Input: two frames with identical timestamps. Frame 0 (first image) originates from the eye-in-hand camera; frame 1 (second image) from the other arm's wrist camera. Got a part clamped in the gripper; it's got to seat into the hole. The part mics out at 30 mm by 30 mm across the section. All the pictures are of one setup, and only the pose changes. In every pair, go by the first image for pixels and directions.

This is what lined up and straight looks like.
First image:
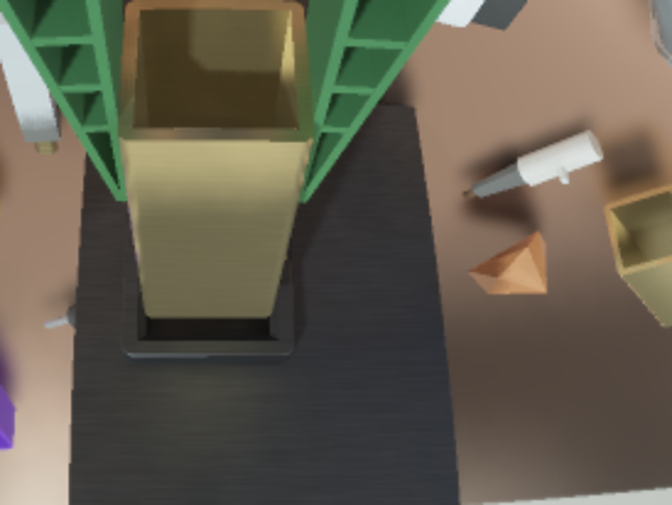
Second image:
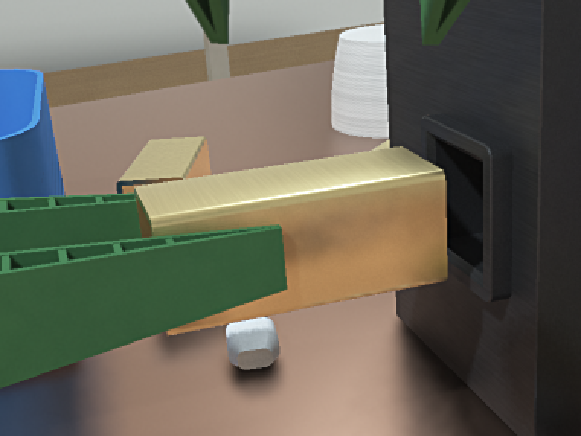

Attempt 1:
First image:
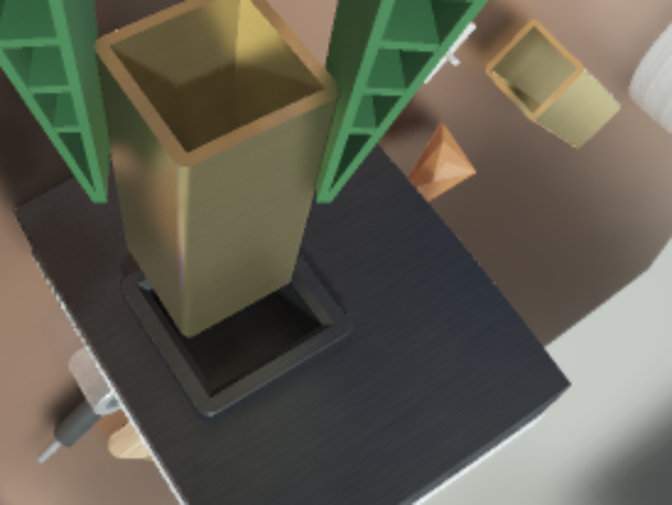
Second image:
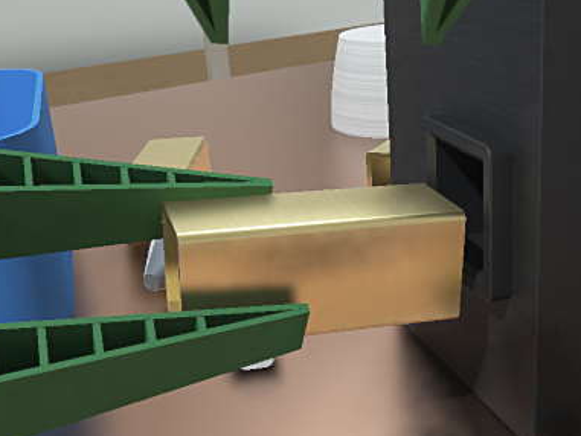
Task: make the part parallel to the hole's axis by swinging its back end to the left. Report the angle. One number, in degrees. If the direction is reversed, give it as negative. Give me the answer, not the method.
+4
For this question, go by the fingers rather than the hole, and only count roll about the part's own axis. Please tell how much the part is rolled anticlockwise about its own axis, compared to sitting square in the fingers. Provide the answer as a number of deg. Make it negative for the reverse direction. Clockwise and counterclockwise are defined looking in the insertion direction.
+31
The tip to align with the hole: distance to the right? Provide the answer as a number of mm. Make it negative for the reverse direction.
+5.3
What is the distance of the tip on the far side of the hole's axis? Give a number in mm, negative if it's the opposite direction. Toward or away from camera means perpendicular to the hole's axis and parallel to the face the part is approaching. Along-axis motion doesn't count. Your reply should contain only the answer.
+10.0
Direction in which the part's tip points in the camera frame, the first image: [-0.04, 0.28, 0.96]
